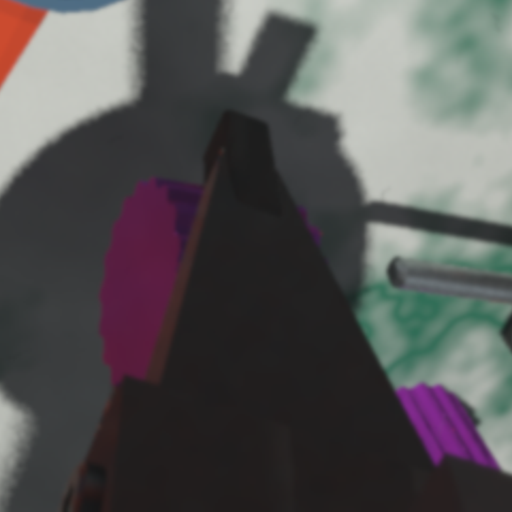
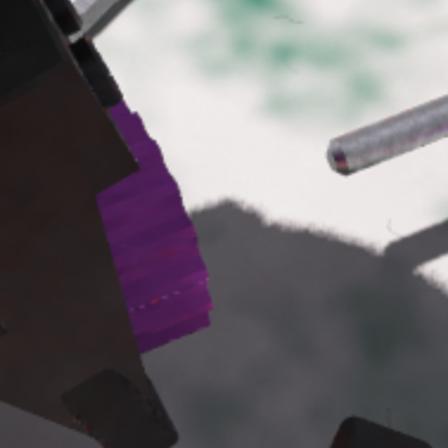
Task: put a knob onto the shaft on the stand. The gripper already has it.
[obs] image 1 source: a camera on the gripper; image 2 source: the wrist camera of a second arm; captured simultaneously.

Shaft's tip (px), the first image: (391,271)
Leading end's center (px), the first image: (275,297)
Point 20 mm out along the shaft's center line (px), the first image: (292,256)
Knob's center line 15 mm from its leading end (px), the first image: (188,286)
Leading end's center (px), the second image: (159,213)
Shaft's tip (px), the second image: (330,160)
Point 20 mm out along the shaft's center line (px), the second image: (187,216)
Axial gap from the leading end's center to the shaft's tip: 24.7 mm
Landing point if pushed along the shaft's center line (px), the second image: (343,142)
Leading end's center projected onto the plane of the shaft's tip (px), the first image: (404,313)
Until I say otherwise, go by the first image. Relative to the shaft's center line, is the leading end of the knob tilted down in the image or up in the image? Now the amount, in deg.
1° up
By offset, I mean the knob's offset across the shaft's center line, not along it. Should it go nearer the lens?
No
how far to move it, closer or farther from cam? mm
farther, 3.9 mm
